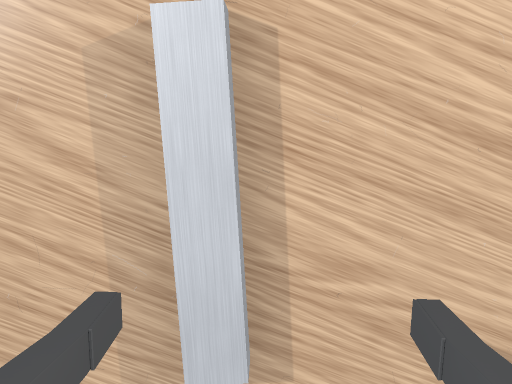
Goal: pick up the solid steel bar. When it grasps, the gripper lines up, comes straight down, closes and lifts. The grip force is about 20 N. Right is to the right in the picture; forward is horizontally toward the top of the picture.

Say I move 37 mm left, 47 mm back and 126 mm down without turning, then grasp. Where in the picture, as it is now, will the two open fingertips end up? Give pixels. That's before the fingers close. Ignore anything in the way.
[129, 293] and [283, 296]

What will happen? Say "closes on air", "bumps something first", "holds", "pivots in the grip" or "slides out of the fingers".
pivots in the grip

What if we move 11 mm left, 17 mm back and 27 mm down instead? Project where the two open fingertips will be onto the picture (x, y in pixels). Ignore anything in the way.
[116, 321] and [359, 327]

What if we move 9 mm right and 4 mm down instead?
[151, 304] and [433, 311]

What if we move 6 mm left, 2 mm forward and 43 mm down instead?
[138, 262] and [365, 267]
